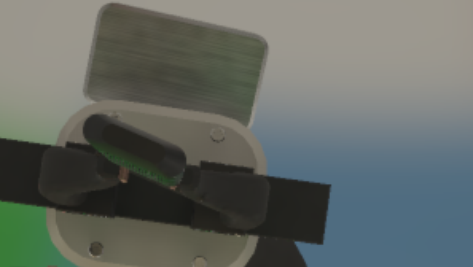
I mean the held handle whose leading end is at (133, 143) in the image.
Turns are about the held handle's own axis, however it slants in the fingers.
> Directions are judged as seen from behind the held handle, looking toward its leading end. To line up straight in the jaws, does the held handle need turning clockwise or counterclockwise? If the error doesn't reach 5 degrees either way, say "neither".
clockwise

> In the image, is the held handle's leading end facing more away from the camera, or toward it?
toward

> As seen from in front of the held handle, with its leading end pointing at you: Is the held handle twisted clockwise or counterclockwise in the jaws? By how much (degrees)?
clockwise, 16 degrees

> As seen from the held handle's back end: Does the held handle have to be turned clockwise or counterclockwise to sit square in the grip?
clockwise
